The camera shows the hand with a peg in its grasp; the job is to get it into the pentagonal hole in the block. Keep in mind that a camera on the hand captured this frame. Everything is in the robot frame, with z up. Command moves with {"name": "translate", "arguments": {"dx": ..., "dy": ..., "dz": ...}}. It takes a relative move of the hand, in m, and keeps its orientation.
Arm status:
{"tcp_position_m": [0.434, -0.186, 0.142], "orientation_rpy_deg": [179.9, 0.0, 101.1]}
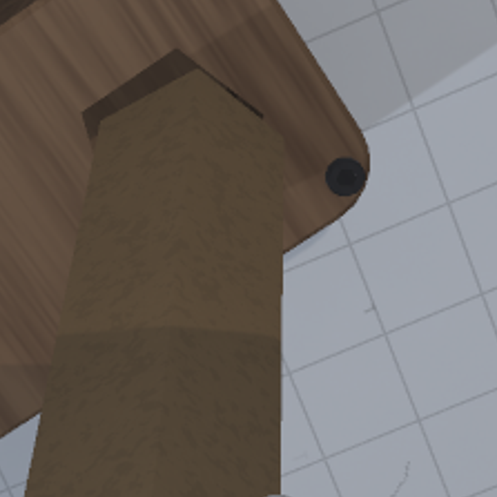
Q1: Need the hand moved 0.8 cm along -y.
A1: {"name": "translate", "arguments": {"dx": 0.000, "dy": -0.008, "dz": 0.000}}
